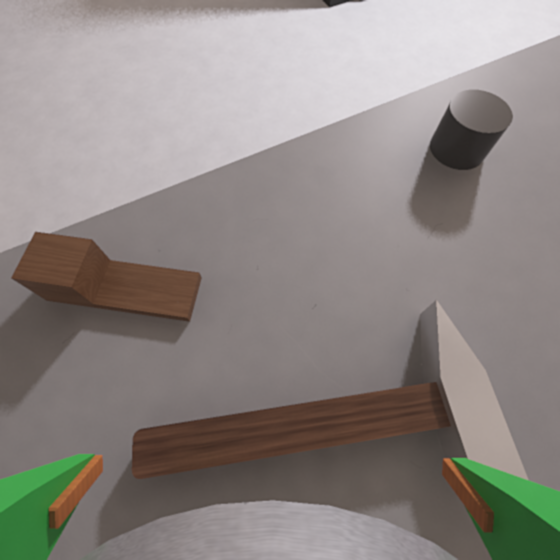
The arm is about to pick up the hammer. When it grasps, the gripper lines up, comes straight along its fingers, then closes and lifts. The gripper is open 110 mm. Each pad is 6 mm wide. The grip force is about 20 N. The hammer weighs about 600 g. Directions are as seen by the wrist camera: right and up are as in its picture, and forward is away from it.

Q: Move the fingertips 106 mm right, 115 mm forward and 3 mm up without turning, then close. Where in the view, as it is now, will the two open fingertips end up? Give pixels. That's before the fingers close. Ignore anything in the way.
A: [354, 366] and [522, 368]

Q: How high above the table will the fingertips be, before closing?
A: 11 mm

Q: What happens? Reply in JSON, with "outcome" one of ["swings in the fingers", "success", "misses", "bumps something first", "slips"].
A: {"outcome": "success"}
